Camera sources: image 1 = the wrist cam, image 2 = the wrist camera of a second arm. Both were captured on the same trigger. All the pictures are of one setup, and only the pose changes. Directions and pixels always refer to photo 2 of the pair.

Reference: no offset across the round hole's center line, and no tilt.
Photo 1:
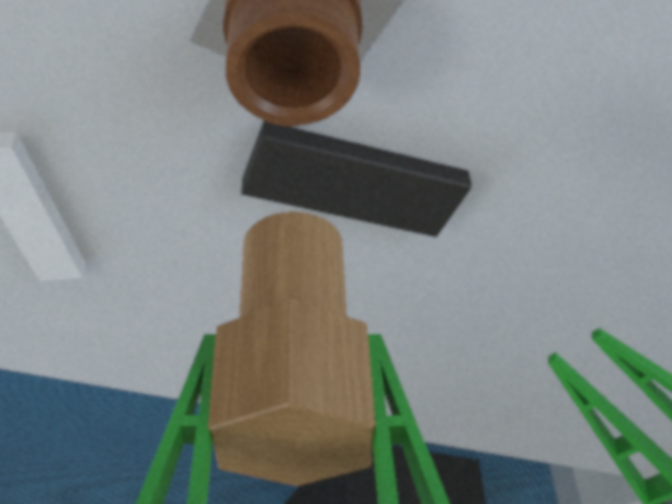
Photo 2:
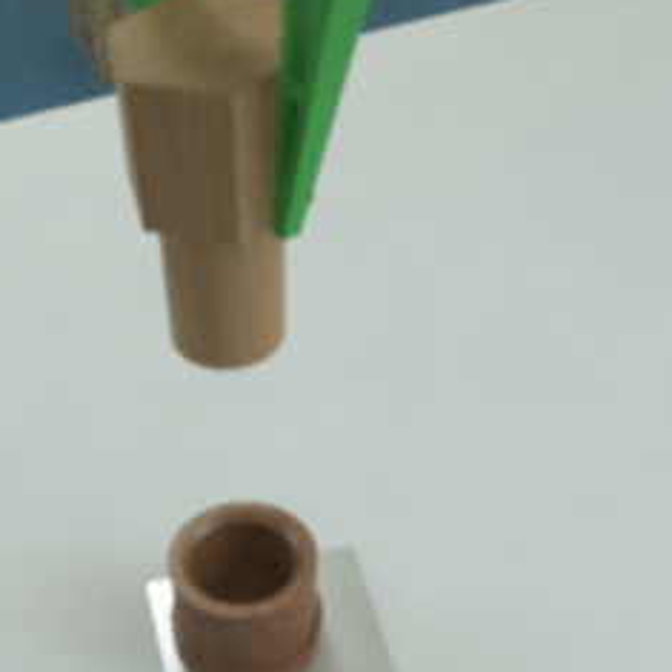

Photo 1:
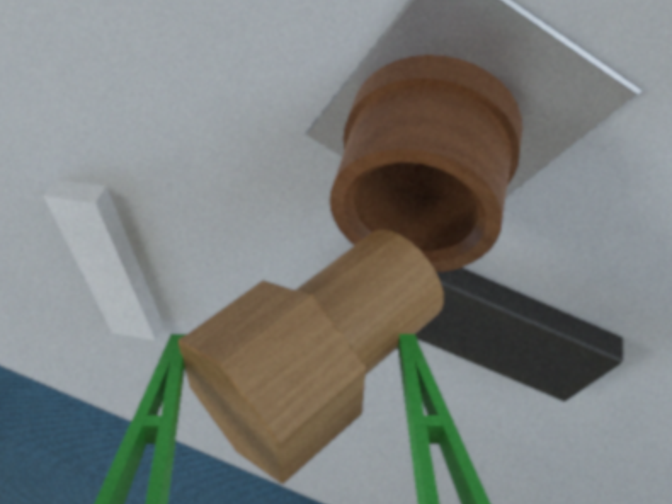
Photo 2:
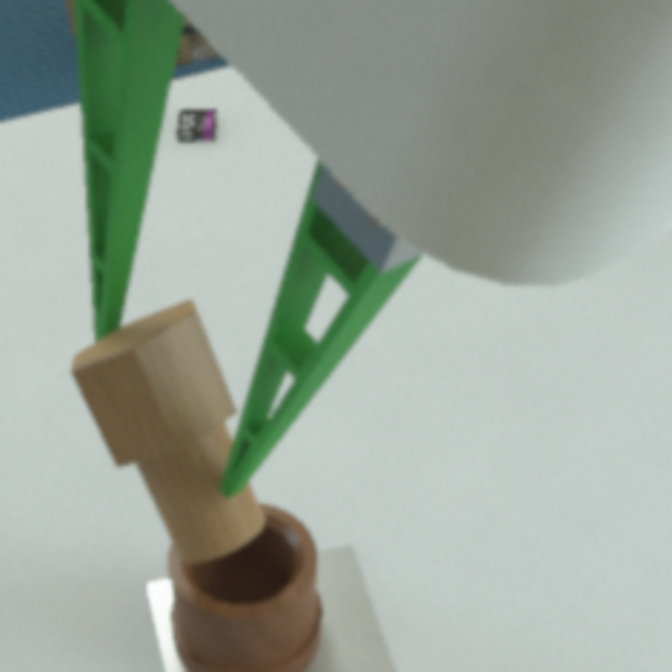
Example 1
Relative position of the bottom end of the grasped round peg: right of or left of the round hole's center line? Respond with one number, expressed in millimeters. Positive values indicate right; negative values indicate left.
-5
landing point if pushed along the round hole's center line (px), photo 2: (224, 571)

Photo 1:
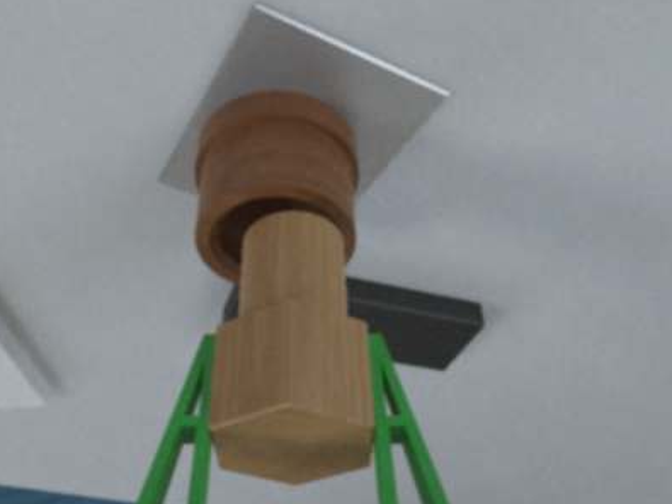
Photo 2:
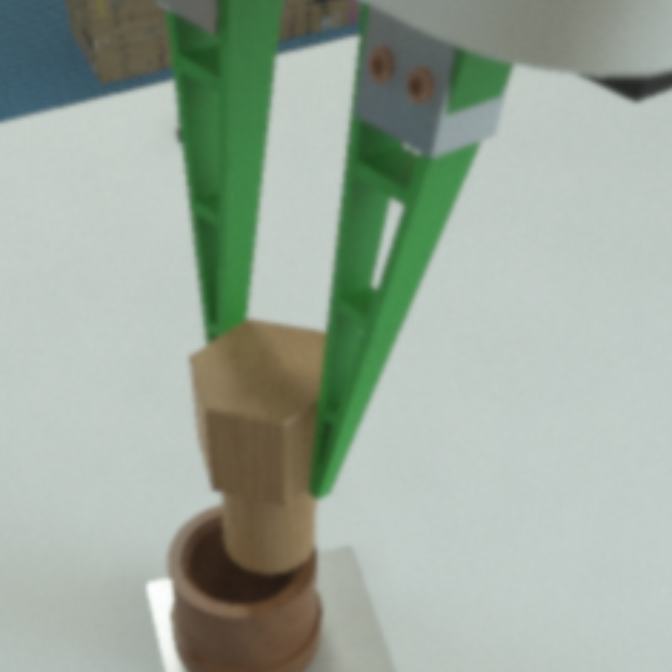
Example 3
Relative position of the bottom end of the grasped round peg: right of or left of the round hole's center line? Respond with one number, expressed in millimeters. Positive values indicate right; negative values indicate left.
8
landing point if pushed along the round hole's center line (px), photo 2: (270, 554)

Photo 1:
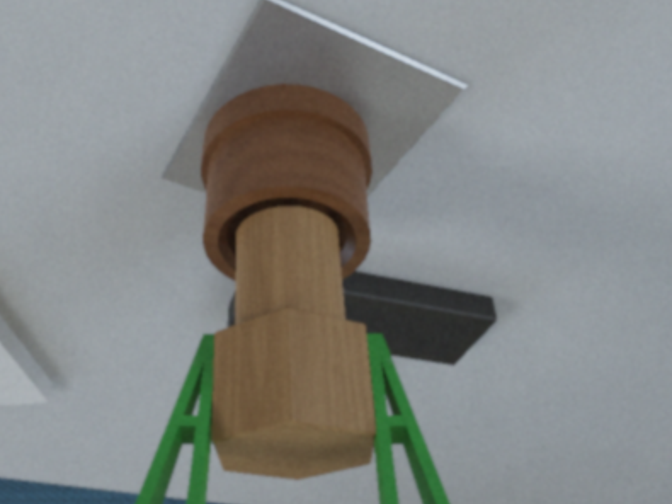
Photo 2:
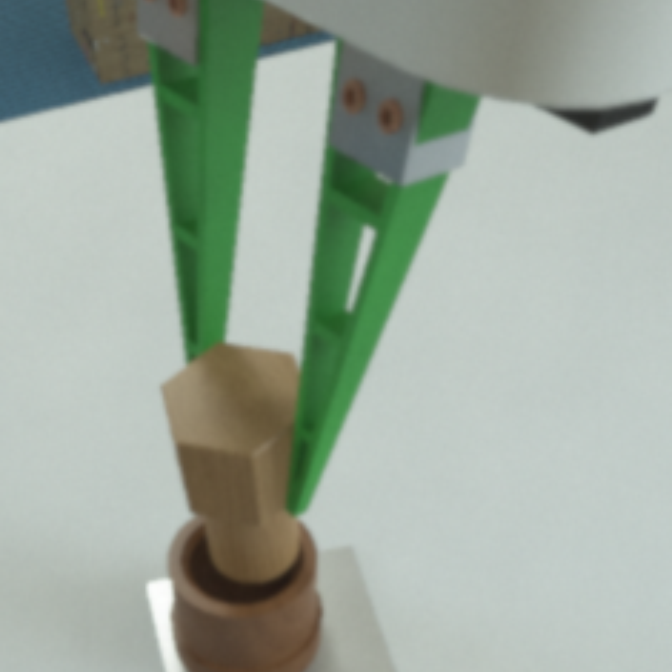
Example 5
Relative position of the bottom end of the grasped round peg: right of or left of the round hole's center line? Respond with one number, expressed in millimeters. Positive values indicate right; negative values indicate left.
3
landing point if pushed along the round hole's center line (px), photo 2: (254, 548)

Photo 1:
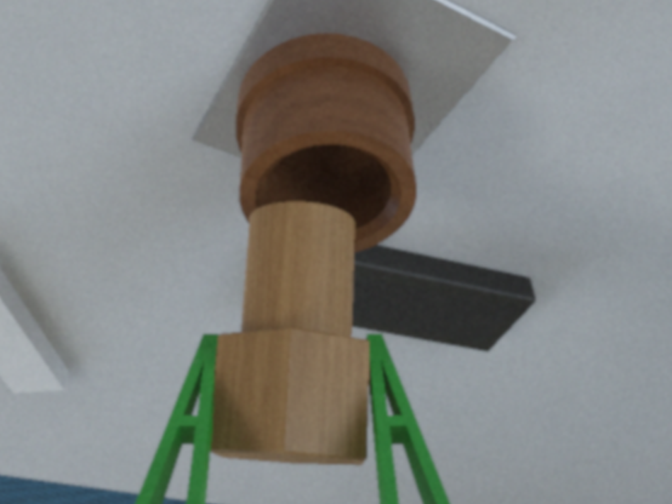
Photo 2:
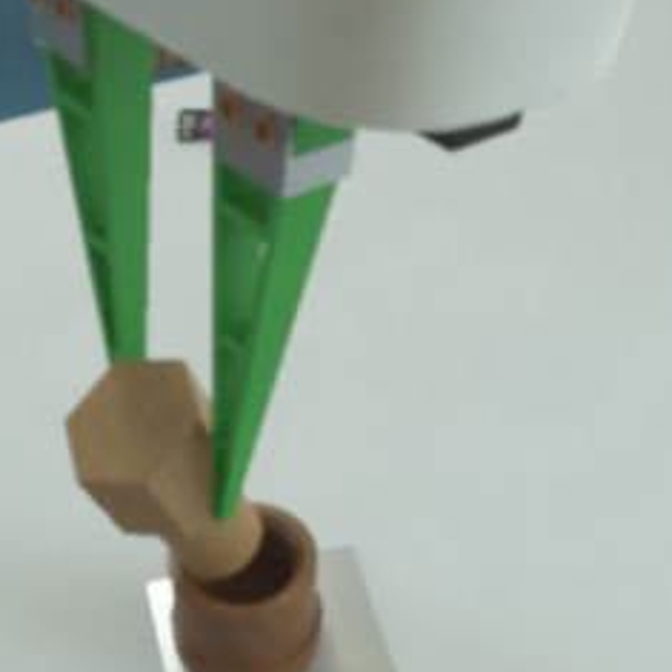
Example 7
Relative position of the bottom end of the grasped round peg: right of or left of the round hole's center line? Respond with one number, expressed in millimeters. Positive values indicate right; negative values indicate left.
-6
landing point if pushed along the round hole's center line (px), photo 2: (220, 550)

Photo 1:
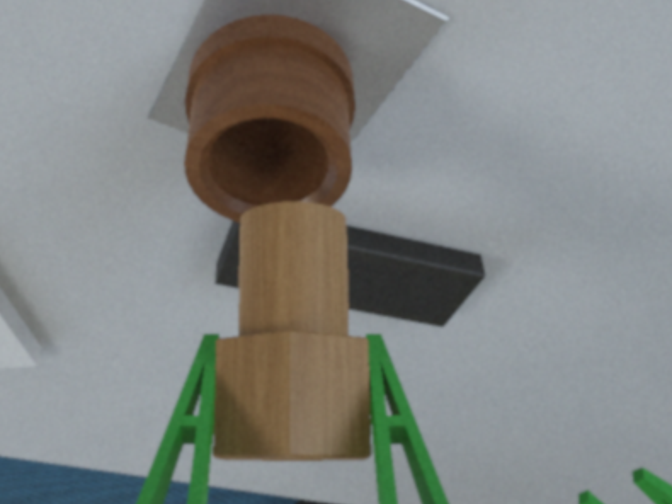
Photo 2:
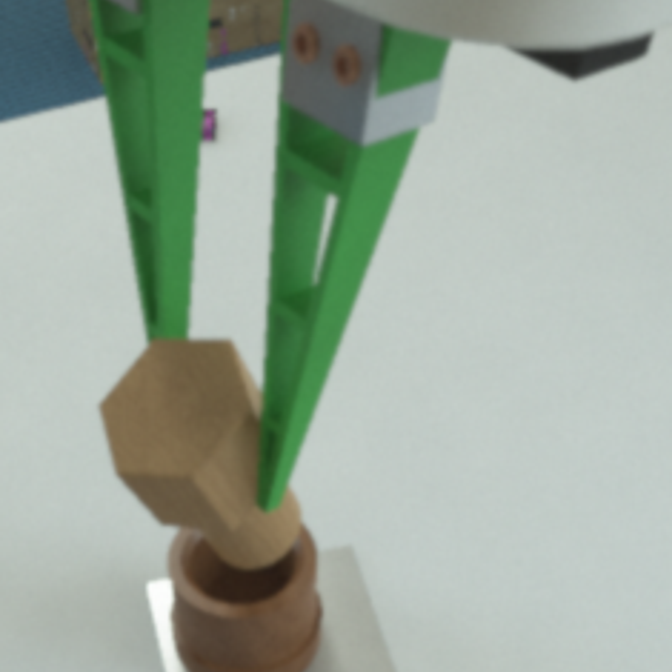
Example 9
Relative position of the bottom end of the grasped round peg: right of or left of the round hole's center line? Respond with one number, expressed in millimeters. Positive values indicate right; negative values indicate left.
4
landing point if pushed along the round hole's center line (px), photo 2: (257, 569)
